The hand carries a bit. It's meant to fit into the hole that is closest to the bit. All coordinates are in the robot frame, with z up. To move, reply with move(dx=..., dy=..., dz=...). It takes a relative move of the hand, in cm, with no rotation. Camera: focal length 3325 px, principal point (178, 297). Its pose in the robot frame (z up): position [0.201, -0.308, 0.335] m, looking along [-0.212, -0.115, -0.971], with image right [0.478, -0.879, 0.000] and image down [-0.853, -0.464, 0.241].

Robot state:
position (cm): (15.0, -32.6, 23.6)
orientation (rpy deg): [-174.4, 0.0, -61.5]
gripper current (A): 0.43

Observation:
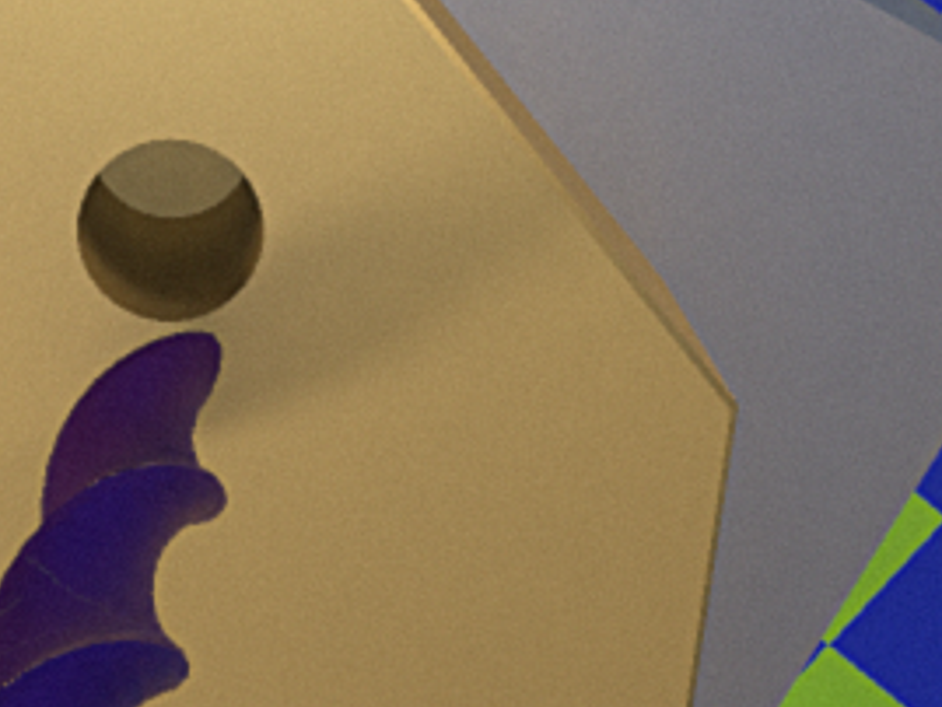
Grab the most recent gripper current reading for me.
0.43 A
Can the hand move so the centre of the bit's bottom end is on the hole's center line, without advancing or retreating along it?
move(dx=0.8, dy=0.4, dz=0.0)
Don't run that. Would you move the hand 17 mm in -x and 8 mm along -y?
move(dx=-1.7, dy=-0.8, dz=0.0)
